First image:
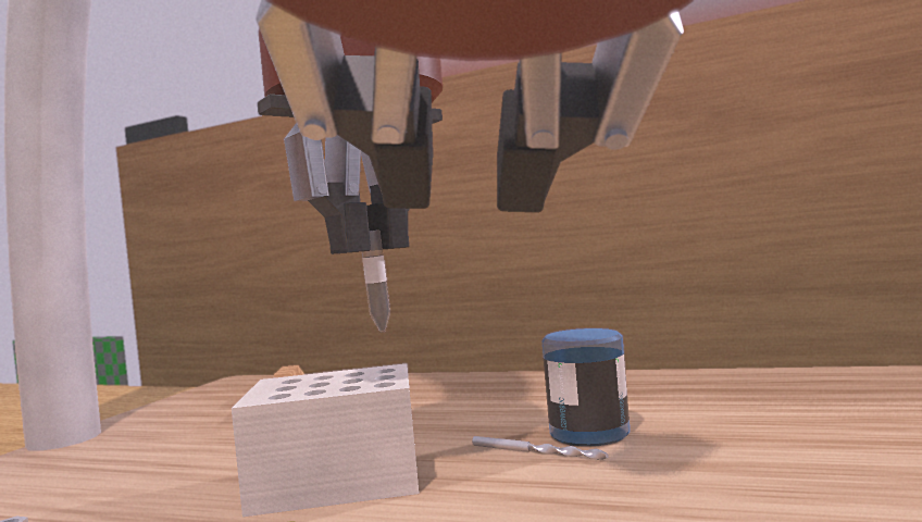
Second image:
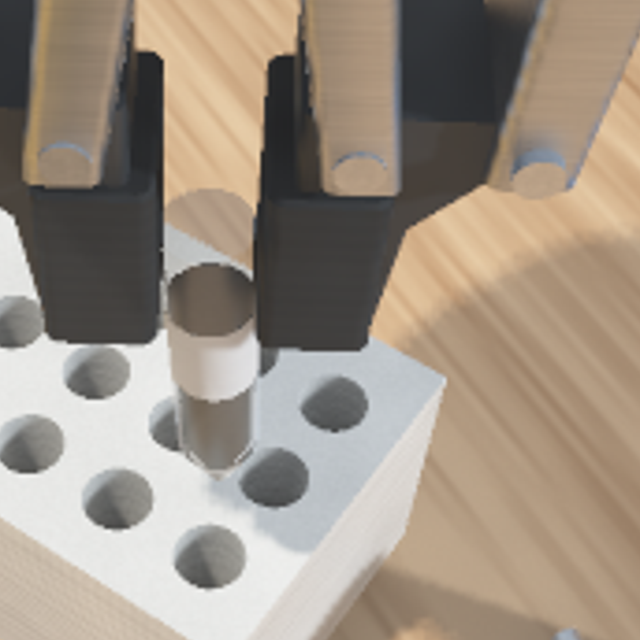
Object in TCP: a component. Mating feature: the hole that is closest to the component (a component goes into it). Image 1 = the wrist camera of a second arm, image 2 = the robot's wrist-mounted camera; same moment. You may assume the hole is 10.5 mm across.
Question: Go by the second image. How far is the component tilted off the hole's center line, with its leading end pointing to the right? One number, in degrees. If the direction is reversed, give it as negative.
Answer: 2.9
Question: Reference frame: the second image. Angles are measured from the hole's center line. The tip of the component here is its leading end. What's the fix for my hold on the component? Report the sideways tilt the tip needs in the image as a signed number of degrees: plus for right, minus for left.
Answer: -2.9°
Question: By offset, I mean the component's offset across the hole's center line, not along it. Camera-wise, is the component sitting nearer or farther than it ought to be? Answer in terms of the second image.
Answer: nearer
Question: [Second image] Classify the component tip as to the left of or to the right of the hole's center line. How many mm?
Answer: Right, 1 mm
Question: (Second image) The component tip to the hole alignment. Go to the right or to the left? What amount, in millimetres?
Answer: Left, 1 mm
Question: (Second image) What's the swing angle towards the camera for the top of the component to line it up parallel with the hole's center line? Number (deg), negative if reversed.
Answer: -1.1
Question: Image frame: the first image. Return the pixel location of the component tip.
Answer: (382, 331)
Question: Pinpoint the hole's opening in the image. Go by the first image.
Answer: (384, 384)
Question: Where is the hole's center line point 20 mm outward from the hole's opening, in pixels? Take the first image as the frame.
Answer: (380, 342)
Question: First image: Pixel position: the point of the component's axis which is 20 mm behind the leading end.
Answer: (377, 289)
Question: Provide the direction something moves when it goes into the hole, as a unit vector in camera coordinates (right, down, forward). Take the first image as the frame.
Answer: [0.09, 1.00, 0.03]
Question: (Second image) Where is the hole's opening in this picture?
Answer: (209, 556)
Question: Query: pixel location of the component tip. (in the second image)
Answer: (219, 472)
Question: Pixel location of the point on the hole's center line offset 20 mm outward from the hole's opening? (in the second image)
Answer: (213, 483)
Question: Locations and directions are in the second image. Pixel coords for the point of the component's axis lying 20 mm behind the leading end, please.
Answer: (215, 383)
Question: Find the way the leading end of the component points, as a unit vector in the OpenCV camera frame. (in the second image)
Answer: [0.04, 0.51, 0.86]
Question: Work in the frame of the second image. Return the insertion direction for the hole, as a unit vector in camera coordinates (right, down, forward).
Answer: [-0.02, 0.53, 0.85]
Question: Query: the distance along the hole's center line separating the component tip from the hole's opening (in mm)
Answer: 25 mm
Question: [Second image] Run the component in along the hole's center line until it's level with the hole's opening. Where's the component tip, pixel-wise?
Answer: (214, 566)
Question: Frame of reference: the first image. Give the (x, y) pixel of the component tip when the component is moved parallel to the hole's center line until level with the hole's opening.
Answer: (387, 384)
